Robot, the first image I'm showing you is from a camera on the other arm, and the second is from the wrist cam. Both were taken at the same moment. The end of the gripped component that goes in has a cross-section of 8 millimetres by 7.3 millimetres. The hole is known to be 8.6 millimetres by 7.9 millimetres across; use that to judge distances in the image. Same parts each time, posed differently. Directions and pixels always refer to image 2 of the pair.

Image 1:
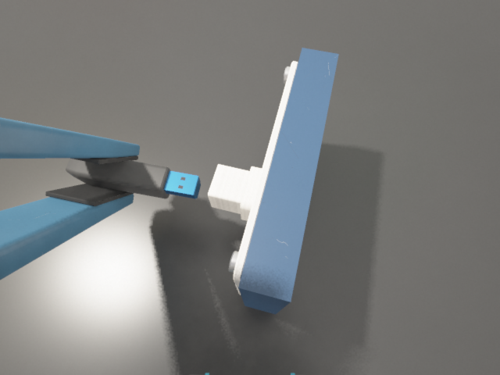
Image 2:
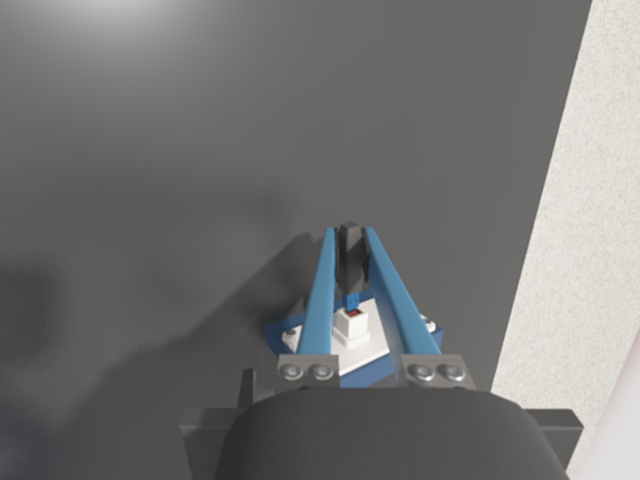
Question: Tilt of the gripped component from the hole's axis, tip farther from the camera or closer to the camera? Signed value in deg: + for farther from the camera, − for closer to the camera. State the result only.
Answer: 4
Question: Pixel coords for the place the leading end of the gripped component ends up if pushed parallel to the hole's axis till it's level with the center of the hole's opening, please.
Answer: (349, 314)
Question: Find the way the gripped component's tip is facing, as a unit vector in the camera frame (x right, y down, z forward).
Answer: [0.03, 0.89, 0.45]
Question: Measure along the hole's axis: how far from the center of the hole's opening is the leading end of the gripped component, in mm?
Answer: 6 mm

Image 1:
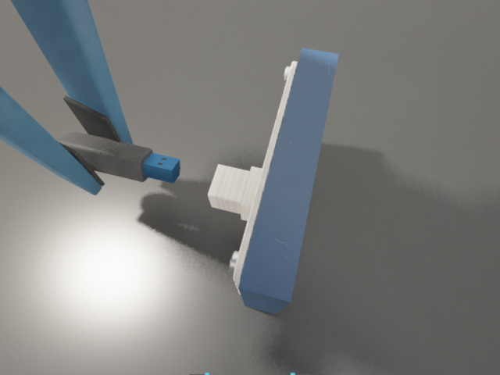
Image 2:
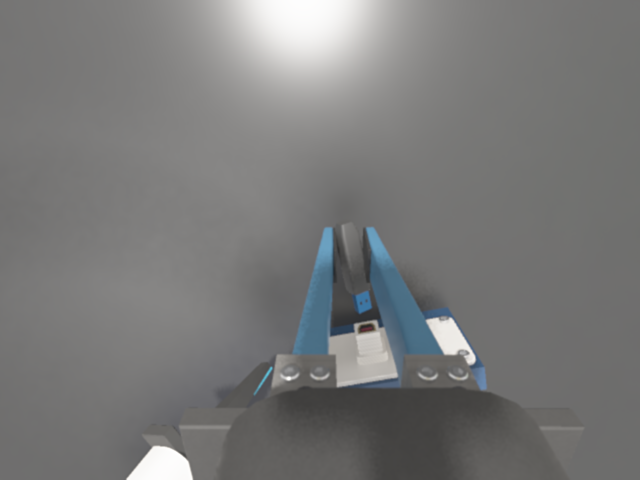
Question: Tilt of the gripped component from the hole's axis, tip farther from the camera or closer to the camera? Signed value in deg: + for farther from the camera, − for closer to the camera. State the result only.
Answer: 0
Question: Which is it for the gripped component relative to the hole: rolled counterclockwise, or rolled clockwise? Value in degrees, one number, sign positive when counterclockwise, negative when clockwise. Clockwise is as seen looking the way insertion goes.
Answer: 26
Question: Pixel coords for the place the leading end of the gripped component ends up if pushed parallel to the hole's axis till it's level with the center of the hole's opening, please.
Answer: (367, 332)
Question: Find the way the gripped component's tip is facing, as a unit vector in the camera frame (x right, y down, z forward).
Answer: [0.22, 0.93, 0.30]
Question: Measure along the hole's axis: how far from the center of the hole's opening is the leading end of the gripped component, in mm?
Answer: 15 mm

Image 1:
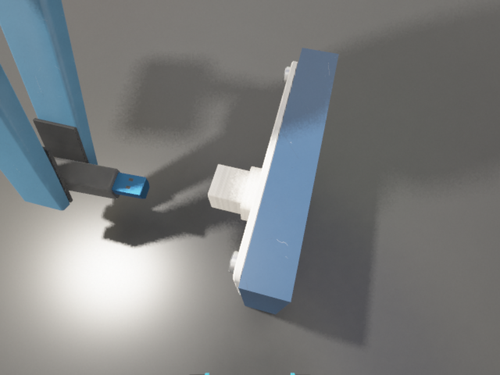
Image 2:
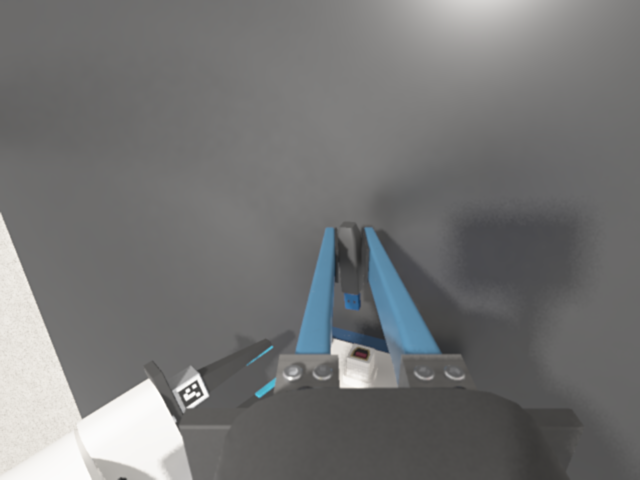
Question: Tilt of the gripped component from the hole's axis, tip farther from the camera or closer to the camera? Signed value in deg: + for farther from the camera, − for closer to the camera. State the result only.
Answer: 2
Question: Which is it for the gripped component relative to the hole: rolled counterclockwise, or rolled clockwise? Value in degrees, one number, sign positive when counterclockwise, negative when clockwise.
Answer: -1
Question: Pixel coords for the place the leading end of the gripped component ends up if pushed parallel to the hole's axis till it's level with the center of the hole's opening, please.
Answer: (352, 345)
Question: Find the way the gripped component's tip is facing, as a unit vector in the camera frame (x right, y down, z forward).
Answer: [0.10, 0.89, 0.44]
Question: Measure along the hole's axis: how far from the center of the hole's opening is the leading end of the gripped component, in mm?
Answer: 29 mm
